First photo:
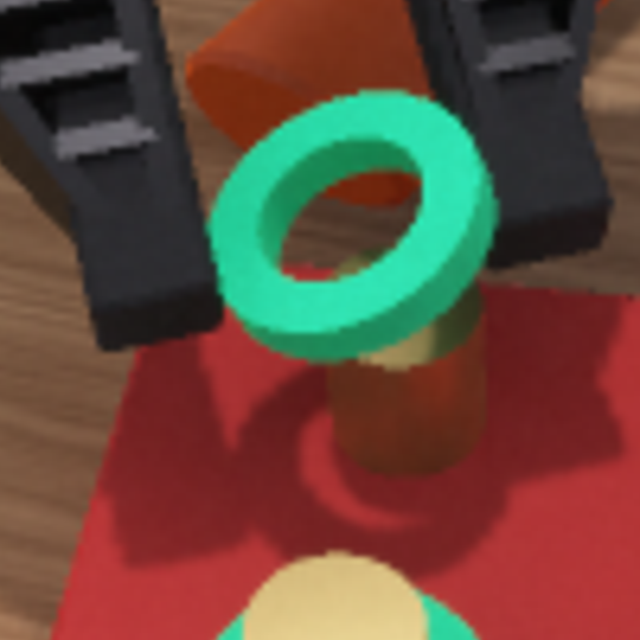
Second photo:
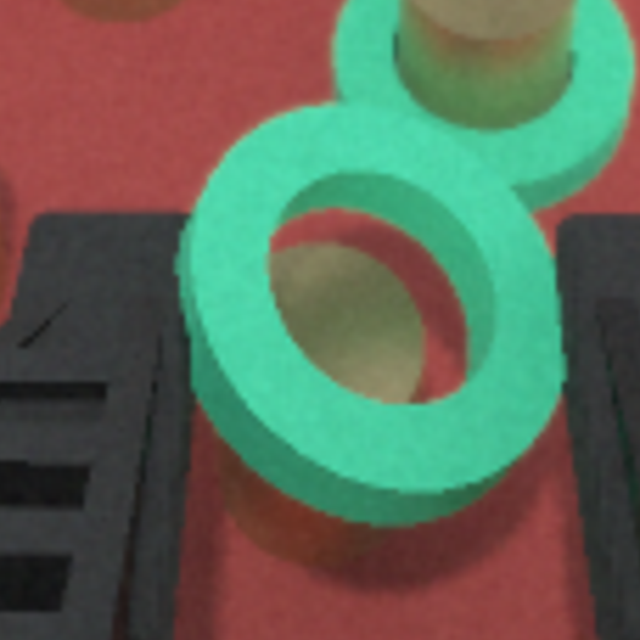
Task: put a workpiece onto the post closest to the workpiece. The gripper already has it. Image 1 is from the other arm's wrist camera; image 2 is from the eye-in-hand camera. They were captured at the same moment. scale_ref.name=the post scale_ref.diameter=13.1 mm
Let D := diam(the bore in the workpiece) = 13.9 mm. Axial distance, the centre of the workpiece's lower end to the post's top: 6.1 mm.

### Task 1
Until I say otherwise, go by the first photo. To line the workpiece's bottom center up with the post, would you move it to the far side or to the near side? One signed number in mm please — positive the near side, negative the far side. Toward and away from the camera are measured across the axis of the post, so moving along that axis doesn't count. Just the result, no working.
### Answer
1.5
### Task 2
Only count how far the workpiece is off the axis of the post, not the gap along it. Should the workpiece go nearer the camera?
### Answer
Yes
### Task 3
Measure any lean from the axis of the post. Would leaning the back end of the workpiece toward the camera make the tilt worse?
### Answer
Yes
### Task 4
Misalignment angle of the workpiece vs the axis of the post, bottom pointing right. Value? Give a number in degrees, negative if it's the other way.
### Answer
19
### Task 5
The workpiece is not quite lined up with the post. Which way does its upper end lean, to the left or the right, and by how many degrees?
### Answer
To the left, 19°
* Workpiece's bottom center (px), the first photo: (360, 240)
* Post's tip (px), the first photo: (400, 304)
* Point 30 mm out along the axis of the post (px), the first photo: (382, 19)
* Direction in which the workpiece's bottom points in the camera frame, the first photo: [0.26, 0.64, 0.73]
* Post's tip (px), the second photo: (316, 342)
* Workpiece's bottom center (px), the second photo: (358, 319)
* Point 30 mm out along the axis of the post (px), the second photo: (313, 30)
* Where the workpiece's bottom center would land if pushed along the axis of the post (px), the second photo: (357, 375)
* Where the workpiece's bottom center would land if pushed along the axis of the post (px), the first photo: (364, 292)
